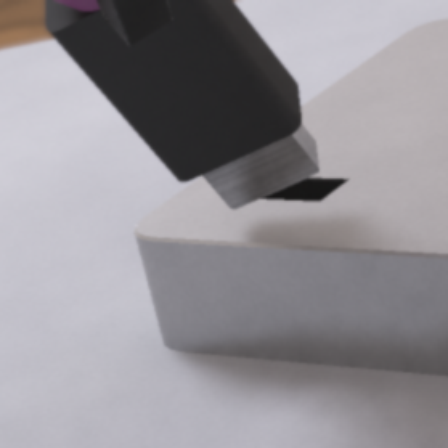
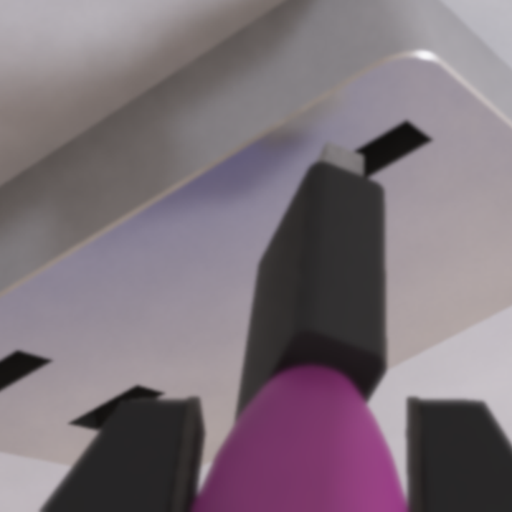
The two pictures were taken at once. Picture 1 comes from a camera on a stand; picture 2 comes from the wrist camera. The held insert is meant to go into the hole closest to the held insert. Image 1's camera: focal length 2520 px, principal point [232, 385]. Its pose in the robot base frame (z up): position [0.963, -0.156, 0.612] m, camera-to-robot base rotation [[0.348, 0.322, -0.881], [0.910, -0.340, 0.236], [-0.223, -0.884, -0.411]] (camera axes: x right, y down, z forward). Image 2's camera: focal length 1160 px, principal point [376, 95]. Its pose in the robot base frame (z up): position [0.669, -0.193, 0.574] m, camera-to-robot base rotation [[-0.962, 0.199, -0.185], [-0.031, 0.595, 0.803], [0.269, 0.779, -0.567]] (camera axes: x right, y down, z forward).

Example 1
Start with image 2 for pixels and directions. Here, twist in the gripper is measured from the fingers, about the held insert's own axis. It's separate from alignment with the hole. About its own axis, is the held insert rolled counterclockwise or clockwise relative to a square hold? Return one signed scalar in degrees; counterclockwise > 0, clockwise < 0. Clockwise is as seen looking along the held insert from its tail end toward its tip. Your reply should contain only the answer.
-25.4
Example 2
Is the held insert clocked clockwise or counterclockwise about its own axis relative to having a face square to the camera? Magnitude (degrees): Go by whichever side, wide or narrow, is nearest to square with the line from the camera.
clockwise, 20.5°
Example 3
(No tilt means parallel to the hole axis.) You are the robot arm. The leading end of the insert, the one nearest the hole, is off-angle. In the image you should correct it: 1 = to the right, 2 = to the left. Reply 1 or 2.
2
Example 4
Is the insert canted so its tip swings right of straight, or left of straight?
Right
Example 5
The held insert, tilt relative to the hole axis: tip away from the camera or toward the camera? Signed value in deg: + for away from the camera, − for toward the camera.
28.6
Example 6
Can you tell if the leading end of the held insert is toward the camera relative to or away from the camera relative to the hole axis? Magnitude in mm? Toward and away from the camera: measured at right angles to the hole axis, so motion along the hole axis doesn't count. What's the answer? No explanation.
toward, 5 mm
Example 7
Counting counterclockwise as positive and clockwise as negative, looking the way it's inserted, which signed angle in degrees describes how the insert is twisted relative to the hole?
29.2°
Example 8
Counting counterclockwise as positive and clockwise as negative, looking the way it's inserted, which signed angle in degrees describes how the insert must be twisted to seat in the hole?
-29.2°
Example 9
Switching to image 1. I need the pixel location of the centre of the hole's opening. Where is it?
[287, 188]
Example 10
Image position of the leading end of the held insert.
[275, 178]
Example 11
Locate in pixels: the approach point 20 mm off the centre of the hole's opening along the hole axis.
[256, 56]
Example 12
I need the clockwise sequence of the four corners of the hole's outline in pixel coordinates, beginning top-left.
[228, 196], [257, 176], [347, 179], [319, 200]
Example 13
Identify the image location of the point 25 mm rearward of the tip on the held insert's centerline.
[183, 66]
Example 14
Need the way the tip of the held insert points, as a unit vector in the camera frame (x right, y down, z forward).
[0.50, 0.53, 0.68]
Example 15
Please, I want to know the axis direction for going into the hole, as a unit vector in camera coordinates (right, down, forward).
[0.22, 0.88, 0.41]
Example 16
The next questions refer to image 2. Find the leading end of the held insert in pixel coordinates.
[323, 186]
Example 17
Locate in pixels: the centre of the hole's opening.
[372, 158]
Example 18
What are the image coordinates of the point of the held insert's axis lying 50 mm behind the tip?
[303, 460]
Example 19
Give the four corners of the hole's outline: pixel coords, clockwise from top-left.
[312, 176], [406, 121], [431, 140], [340, 193]
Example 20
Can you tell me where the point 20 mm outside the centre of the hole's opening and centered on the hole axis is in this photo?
[412, 280]
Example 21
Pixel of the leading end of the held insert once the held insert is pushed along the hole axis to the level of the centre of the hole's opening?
[314, 155]
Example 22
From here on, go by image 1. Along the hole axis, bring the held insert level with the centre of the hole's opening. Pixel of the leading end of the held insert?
[283, 212]
